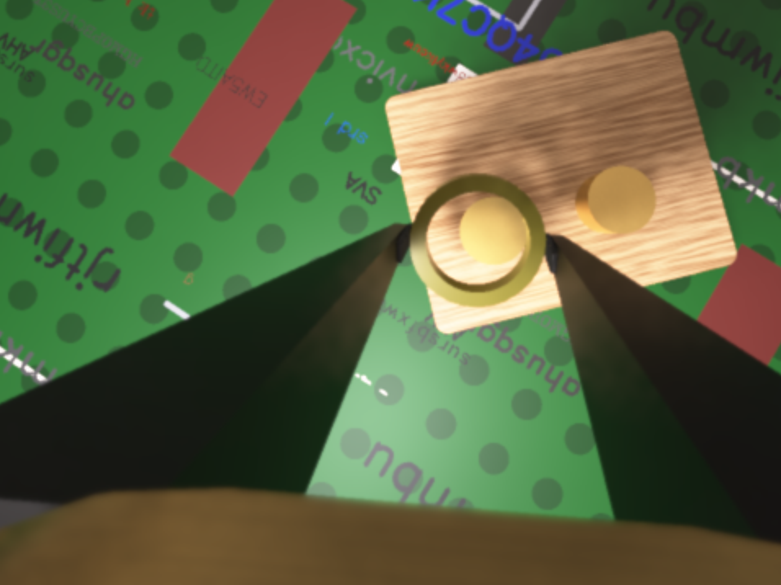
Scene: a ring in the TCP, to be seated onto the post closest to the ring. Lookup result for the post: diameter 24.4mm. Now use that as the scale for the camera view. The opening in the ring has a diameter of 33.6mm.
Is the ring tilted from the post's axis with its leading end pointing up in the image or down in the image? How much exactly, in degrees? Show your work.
Leading end at (477, 237)
10 mm back along its center line: (478, 245)
If it were straight, that would be at (477, 237)
The difference has a component of 7.9 px down in the image
At about 3.19 px/mm, that's 7.9 / 3.19 = 2.5 mm
Its tail end leans asin(2.5 / 10) = 14° that way, so its leading end points up in the image
Final answer: 14° up
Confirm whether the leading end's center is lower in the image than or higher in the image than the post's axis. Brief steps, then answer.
Leading end at (477, 237), post at (493, 230)
Gap along the axis ≈ 8.0 mm
Pushed straight on, it lands at (477, 236)
Its miss has a component of 5.9 px down in the image
Scale that way ≈ 2.8 px/mm
Offset = 5.9 / 2.8 = 2.1 mm
Final answer: lower
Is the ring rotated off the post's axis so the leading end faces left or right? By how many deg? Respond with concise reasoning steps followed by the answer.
Leading end at (477, 237)
10 mm back along its center line: (478, 245)
If it were straight, that would be at (477, 237)
The difference has a component of 1.7 px right
At about 3.18 px/mm, that's 1.7 / 3.18 = 0.5 mm
Its tail end leans asin(0.5 / 10) = 3° that way, so its leading end points left
Final answer: 3° left
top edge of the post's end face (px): (493, 197)
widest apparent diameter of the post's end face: 68 px
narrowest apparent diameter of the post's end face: 67 px
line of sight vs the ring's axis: 16°
